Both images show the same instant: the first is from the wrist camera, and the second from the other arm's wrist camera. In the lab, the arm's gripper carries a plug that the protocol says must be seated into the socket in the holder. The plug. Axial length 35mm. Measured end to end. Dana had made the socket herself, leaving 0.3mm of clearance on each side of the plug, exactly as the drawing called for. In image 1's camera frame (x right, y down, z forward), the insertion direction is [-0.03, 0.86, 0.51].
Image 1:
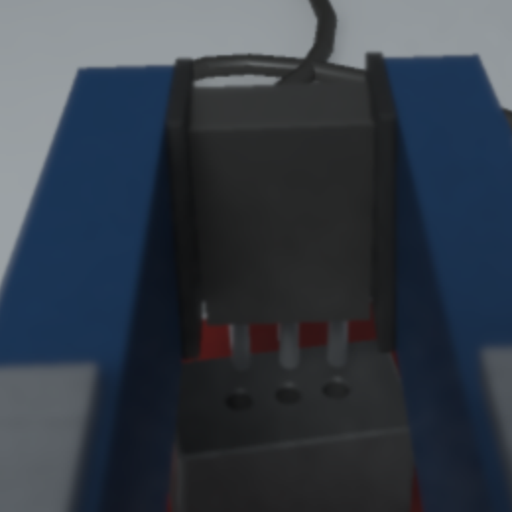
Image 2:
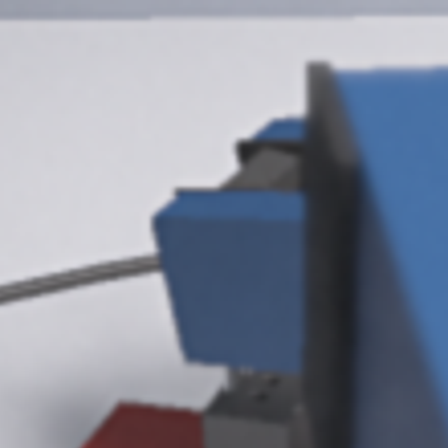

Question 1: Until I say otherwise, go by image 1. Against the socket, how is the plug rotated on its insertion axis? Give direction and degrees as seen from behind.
Clockwise 9°
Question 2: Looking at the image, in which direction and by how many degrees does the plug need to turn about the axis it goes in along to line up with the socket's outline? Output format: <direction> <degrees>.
counterclockwise 9
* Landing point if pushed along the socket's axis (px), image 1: (289, 365)
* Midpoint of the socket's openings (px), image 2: (270, 380)
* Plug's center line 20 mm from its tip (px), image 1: (284, 225)
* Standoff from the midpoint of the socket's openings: 0.5 mm
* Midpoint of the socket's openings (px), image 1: (287, 393)
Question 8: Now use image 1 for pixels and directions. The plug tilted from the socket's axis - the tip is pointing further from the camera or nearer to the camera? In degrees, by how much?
Further, 9 degrees
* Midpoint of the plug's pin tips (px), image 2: (246, 371)
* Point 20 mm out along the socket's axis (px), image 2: (261, 262)
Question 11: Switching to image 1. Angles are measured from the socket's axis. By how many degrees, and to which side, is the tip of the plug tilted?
2° to the right
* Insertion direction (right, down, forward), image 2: [0.09, 0.93, 0.36]
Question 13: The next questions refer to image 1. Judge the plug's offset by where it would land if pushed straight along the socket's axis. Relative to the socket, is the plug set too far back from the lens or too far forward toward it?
Too far back from the lens, 4.3 mm.
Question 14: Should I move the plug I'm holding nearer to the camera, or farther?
I should move it nearer.
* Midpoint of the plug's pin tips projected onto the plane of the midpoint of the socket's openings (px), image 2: (246, 374)
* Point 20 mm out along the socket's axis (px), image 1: (291, 235)
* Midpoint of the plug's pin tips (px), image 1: (289, 361)
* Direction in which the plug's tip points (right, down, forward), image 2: [-0.02, 0.88, 0.47]
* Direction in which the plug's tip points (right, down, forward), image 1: [0.01, 0.77, 0.64]
